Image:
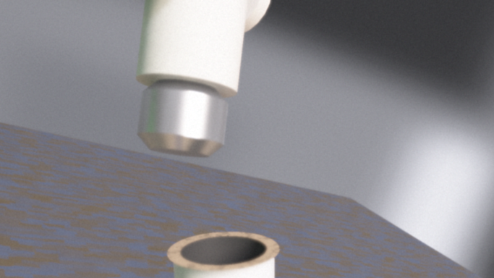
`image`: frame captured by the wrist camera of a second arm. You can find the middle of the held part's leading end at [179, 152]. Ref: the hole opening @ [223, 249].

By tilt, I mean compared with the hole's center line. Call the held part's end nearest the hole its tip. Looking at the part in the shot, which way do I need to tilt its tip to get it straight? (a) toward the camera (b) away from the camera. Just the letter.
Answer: b

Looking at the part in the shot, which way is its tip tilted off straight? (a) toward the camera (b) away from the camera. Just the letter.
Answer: a

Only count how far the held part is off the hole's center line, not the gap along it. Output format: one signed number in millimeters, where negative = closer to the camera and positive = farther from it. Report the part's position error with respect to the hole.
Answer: 6.3
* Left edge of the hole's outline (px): [180, 252]
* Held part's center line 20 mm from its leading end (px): [190, 58]
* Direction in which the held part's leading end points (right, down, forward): [-0.11, 0.99, -0.03]
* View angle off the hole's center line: 69.9°
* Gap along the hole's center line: 19.7 mm
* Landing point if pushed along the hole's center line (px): [184, 242]
